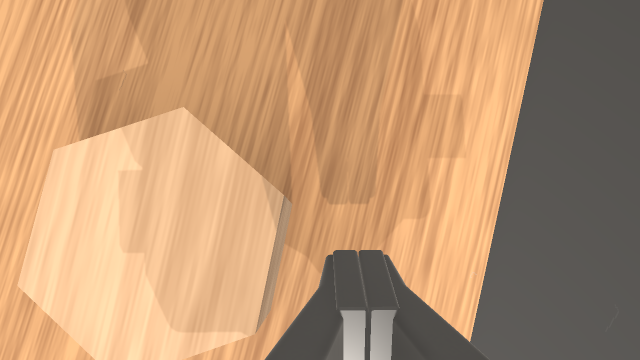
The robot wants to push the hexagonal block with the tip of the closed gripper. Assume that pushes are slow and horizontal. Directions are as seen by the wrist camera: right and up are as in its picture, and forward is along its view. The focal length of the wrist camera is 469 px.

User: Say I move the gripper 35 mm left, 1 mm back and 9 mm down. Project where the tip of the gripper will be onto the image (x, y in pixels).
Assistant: (226, 326)

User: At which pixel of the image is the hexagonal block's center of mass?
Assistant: (174, 239)

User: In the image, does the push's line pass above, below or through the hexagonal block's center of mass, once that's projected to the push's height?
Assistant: Below it

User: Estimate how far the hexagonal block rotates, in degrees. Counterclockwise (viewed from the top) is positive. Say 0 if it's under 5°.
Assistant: -24

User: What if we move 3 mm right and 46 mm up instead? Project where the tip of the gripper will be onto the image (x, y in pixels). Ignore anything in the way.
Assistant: (367, 125)
